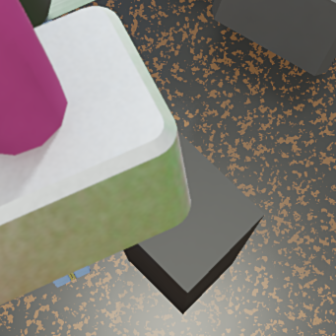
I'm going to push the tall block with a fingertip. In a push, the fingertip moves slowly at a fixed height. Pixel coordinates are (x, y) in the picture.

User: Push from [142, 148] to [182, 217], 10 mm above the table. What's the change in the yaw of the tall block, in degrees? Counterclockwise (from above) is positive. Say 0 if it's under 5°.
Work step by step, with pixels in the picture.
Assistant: In the picture, it goes mostly down.
The center of mass is at [181, 242]. Projected to the push's height, it's at [180, 259].
The push's line passes right of the center of mass.
Pushing down, right of the center of mass, turns it clockwise.
Answer: -17
